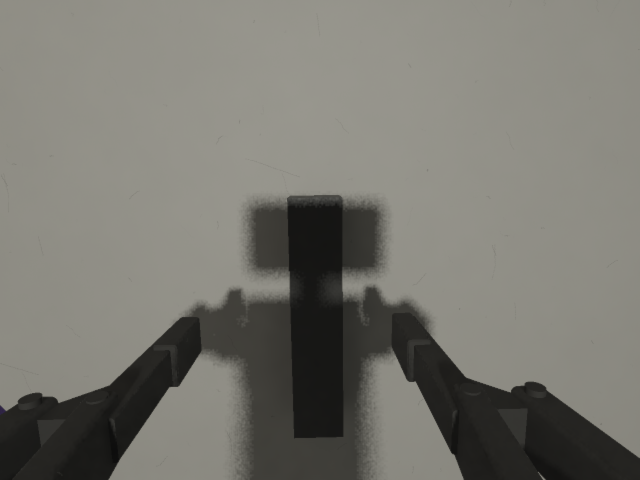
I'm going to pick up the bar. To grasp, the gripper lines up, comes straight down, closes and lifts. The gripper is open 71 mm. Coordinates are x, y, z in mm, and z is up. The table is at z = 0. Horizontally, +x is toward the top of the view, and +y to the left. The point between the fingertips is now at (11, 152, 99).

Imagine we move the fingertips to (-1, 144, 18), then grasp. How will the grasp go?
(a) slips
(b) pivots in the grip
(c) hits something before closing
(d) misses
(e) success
e

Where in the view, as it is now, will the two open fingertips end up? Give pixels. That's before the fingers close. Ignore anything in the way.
(256, 298) and (377, 295)

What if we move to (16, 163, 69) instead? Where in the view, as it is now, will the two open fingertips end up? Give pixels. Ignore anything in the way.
(196, 297) and (356, 294)

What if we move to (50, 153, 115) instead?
(179, 240) and (404, 236)

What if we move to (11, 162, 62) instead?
(204, 302) and (356, 299)

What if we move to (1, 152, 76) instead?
(217, 335) and (380, 331)

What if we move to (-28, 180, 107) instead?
(125, 445) and (319, 440)

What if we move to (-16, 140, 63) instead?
(251, 358) and (400, 355)
